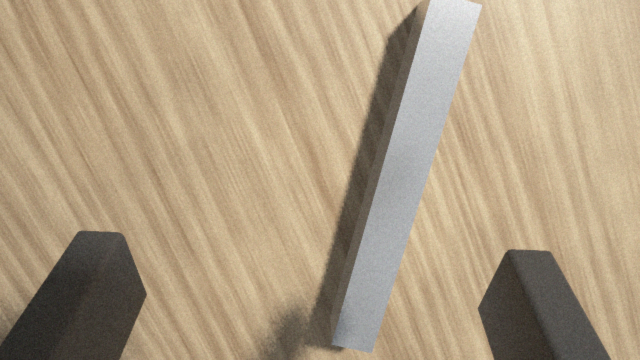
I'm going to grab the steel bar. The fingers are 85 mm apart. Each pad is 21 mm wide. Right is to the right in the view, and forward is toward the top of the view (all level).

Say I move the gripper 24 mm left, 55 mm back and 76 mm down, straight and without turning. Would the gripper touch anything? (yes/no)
yes
